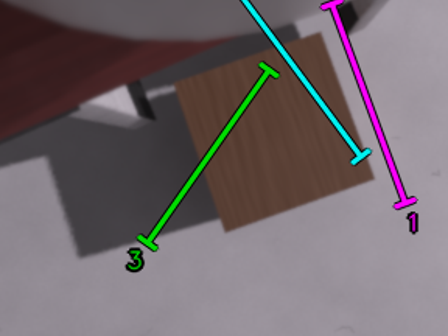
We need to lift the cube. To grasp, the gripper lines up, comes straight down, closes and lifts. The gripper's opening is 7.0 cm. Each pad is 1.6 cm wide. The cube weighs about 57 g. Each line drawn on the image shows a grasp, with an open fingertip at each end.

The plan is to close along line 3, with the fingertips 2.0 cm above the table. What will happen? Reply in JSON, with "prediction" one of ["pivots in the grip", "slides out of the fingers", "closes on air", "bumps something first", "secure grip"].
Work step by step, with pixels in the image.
Open fingertips: (147, 242) and (269, 70)
Way in: a finger hits the cube at (292, 71).
Answer: {"prediction": "bumps something first"}
